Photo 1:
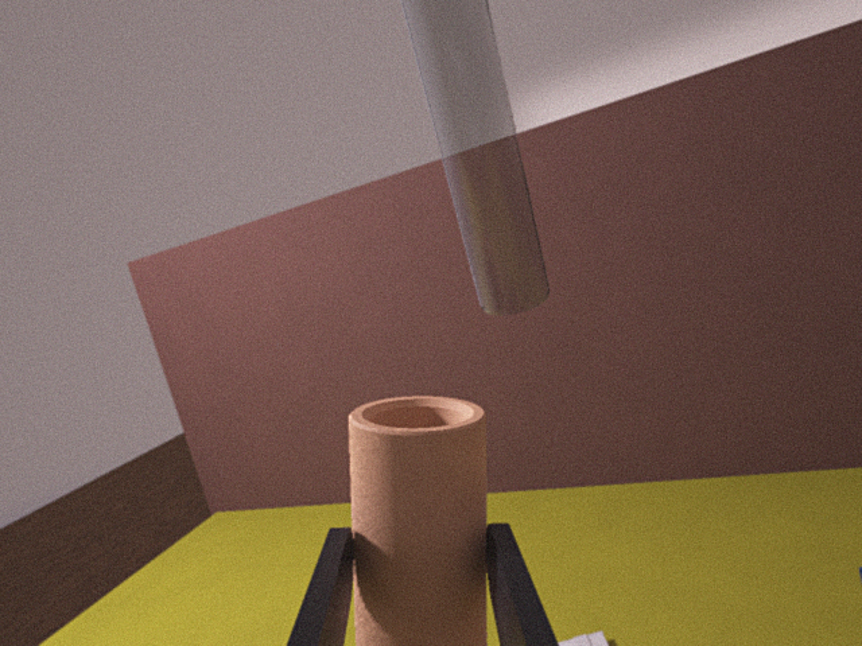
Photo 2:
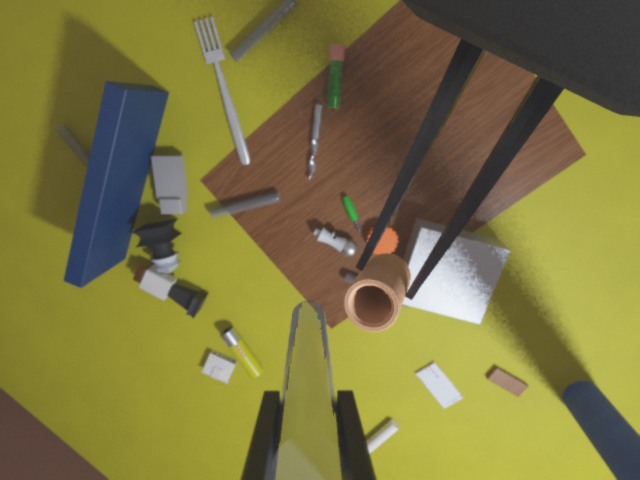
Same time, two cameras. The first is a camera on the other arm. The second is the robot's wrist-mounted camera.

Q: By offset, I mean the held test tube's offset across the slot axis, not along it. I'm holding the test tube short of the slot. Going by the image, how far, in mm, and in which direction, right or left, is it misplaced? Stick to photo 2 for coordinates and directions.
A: 18.0 mm, left
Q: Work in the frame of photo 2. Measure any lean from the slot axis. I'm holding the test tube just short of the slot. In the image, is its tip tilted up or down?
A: Down
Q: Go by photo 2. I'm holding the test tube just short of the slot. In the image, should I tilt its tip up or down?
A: Up
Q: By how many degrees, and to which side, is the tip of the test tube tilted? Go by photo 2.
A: 20° to the left
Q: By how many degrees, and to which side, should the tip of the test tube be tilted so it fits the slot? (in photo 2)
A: 20° to the right
